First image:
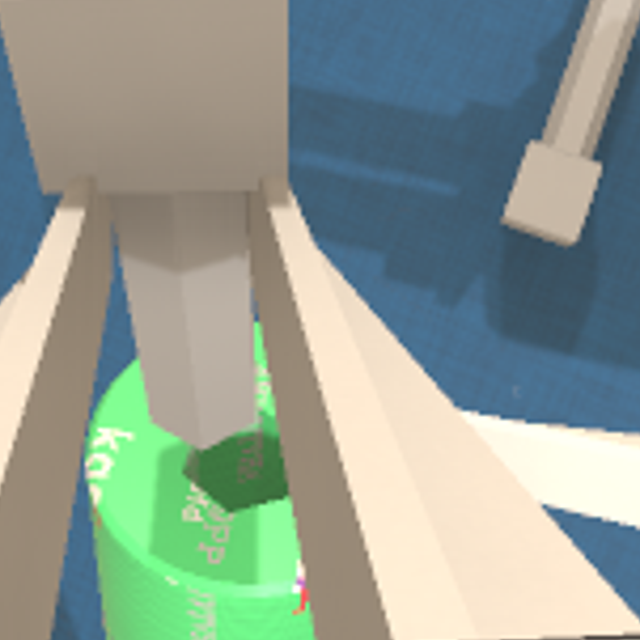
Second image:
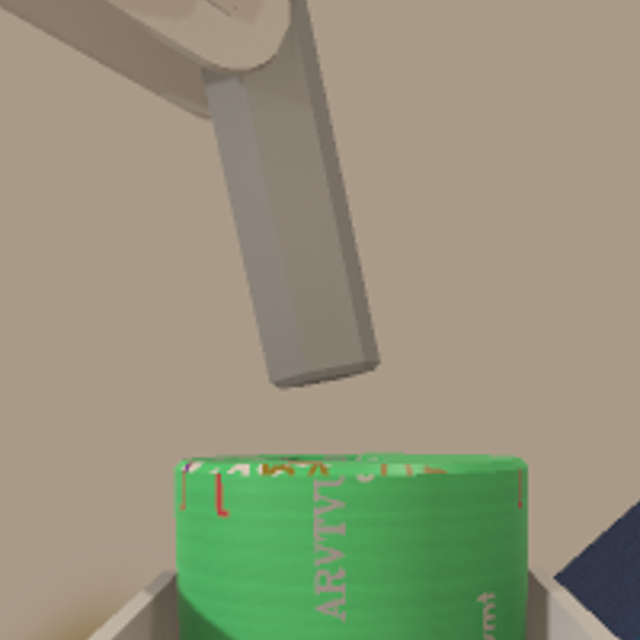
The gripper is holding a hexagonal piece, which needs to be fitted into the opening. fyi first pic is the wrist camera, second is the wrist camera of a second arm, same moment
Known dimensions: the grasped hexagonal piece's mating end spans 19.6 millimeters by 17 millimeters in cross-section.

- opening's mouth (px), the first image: (244, 457)
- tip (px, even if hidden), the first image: (204, 398)
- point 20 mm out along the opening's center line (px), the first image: (245, 378)
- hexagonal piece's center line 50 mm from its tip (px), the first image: (183, 211)
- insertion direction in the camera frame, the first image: [-0.01, 0.82, 0.57]
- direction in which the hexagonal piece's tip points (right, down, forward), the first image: [0.03, 0.70, 0.72]
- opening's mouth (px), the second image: (327, 458)
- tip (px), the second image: (327, 379)
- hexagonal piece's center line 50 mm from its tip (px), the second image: (263, 78)
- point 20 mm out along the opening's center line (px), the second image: (326, 335)
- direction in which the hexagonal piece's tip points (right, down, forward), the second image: [0.20, 0.97, 0.12]
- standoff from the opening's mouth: 13.3 mm
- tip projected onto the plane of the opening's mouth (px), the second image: (328, 457)
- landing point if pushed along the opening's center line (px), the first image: (205, 450)

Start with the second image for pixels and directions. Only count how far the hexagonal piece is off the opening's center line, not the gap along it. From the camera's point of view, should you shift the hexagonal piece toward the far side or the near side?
The near side

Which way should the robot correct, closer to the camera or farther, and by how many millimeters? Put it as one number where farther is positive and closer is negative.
-6.9 mm

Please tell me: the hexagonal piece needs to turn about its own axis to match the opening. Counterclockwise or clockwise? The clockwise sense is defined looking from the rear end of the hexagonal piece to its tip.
clockwise

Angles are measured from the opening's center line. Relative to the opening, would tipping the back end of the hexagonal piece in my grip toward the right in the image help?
Yes

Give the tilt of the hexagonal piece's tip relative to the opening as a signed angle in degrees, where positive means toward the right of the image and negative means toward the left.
+11°

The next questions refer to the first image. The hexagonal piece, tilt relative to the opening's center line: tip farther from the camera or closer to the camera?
farther

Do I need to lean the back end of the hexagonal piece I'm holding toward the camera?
No.

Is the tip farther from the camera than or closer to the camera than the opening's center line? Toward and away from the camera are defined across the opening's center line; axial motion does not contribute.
farther

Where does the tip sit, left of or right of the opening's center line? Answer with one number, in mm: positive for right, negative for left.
-6.7
